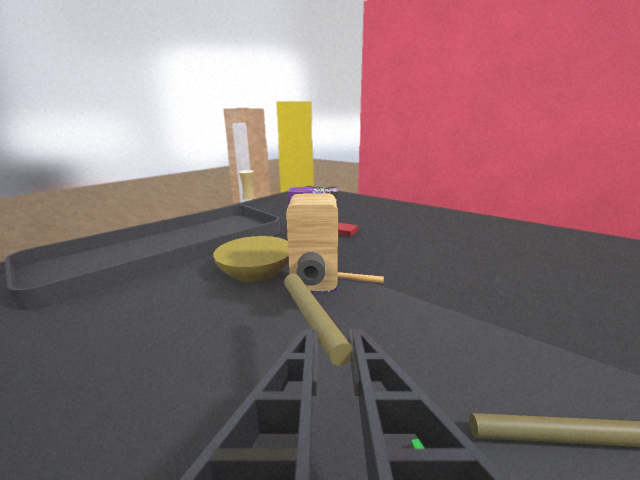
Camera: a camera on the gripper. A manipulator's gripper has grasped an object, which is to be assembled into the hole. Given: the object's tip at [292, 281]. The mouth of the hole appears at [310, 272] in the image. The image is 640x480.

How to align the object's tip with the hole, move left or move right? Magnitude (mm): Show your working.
Leading end at [292, 281], hole at [310, 272]
Gap along the axis ≈ 13.9 mm
Pushed straight in, it lands at [294, 269]
Its miss has a component of 16.9 px left
Scale that way ≈ 1.72 px/mm
Offset = 16.9 / 1.72 = 9.8 mm
So: 9.8 mm right
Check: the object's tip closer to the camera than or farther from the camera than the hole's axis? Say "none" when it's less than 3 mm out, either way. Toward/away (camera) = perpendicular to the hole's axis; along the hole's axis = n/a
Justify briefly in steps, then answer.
Leading end at [292, 281], hole at [310, 272]
Gap along the axis ≈ 13.9 mm
Pushed straight in, it lands at [294, 269]
Its miss has a component of 1.6 px closer to the camera
Scale that way ≈ 1.53 px/mm
Offset = 1.6 / 1.53 = 1.0 mm
So: none
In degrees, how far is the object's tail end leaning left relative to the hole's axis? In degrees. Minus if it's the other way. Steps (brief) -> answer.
Leading end at [292, 281]
50 mm back along its center line: [323, 327]
If it were straight, that would be at [281, 342]
The difference has a component of 40.1 px right
At about 2.52 px/mm, that's 40.1 / 2.52 = 15.9 mm
Its tail end leans asin(15.9 / 50) = 19° that way, so its leading end points left
So: -19
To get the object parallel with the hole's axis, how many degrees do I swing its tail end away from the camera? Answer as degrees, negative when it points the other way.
8
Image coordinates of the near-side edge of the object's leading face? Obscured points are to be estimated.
[292, 273]
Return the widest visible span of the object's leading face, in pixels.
16
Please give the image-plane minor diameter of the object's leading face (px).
14
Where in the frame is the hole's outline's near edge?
[311, 266]
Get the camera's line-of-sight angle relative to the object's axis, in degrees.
27
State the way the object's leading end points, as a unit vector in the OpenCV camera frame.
[-0.33, -0.25, 0.91]
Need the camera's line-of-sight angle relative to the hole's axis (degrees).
27
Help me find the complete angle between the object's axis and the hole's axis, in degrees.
20
